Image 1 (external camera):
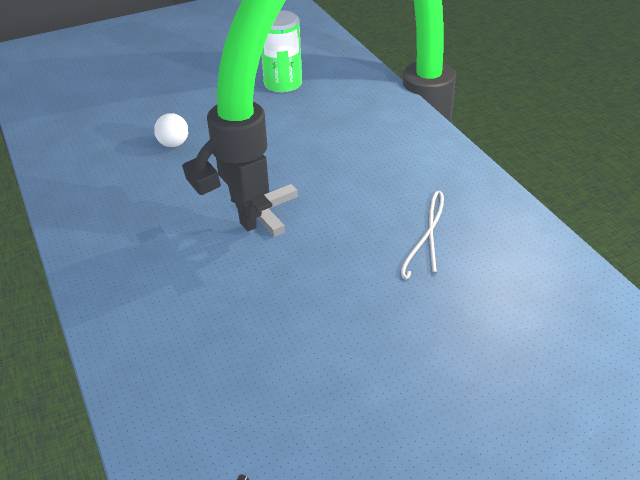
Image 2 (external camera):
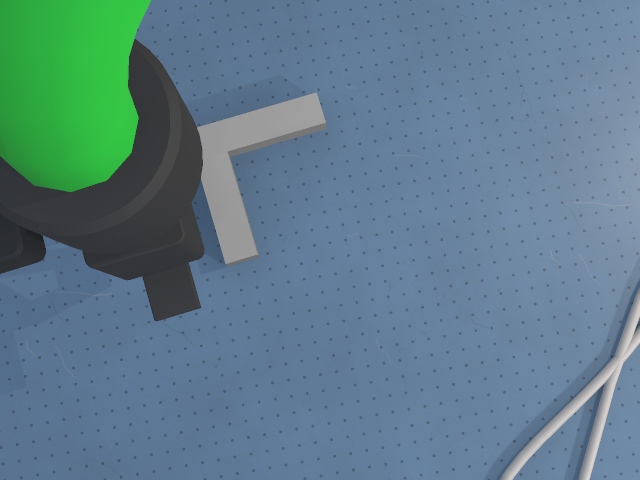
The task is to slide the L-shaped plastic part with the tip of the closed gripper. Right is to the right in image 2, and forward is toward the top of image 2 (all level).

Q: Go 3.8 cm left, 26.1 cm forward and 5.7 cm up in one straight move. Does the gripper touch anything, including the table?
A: No.
